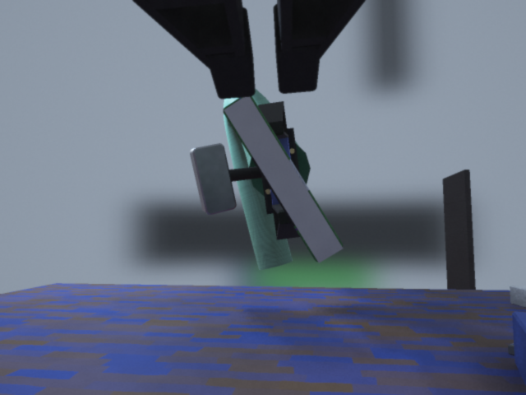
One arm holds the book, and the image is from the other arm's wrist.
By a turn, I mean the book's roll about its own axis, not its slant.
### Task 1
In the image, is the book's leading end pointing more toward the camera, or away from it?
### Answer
Toward
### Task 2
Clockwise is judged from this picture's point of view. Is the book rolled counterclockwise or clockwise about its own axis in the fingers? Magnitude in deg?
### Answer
24.0° counterclockwise
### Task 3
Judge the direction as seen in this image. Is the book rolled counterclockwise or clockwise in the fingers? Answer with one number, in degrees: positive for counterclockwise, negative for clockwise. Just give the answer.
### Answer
+24.0
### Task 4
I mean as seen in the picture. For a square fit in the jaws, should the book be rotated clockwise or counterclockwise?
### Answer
Clockwise
